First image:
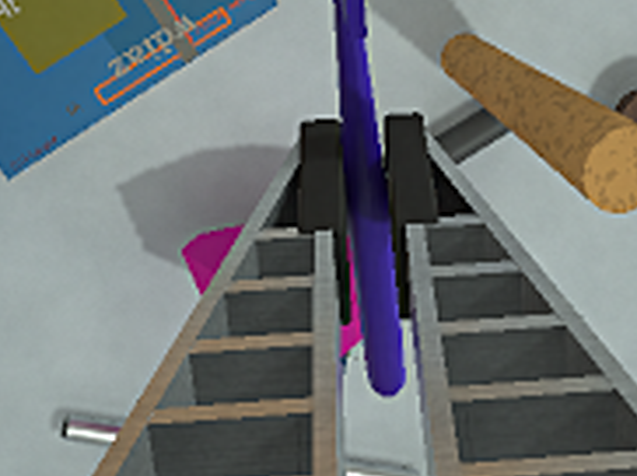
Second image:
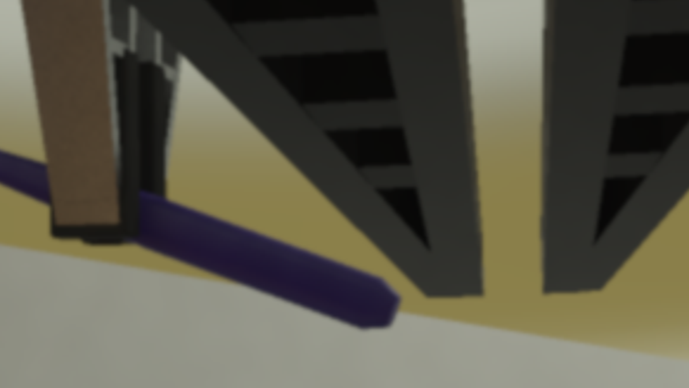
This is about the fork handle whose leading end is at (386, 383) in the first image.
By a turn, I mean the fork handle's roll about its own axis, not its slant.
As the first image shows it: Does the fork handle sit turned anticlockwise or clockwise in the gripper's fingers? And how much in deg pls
8 degrees anticlockwise
